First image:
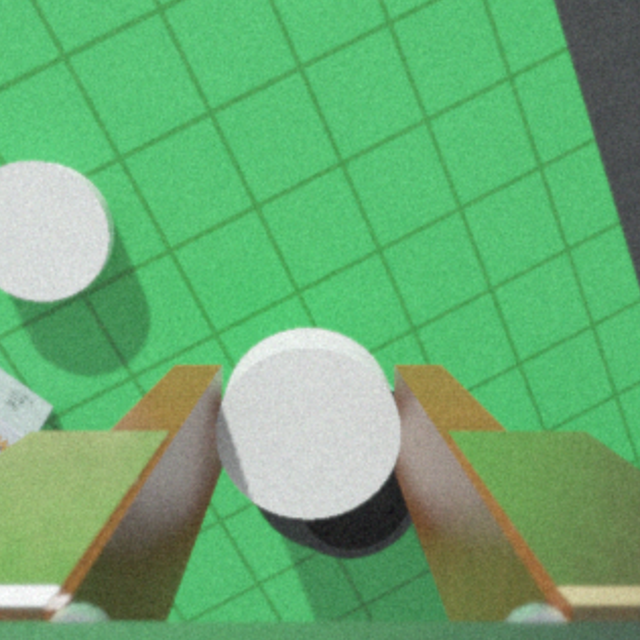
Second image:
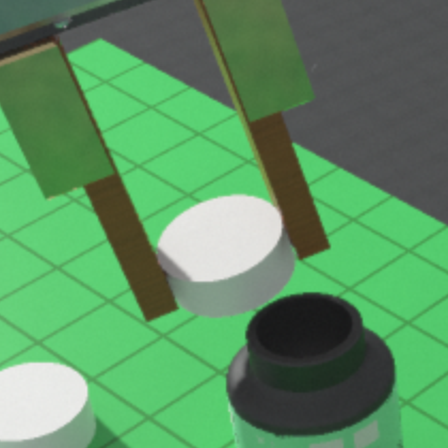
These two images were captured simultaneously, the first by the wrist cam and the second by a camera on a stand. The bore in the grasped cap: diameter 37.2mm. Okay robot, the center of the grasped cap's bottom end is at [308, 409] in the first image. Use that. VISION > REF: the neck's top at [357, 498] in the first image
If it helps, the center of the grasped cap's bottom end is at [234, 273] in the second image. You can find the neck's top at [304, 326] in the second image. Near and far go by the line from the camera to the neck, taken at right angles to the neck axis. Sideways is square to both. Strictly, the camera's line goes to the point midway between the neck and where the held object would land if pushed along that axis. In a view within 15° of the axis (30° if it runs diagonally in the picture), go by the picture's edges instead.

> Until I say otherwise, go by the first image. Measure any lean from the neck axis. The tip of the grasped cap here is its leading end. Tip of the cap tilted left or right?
Right

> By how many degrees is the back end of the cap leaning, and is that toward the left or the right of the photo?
10°, toward the left.

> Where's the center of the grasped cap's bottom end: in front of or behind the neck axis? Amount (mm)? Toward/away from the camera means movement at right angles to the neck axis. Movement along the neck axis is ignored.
31.1 mm in front

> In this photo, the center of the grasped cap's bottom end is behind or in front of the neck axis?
in front

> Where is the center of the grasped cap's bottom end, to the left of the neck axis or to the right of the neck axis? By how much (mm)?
0.5 mm left
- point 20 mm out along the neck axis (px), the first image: [378, 538]
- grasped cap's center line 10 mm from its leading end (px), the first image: [308, 425]
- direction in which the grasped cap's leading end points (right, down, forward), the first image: [0.00, -0.31, 0.95]
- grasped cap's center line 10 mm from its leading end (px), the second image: [225, 251]
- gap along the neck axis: 6.0 mm
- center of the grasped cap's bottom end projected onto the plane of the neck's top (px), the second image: [237, 288]
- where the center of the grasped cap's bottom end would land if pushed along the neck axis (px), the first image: [304, 401]
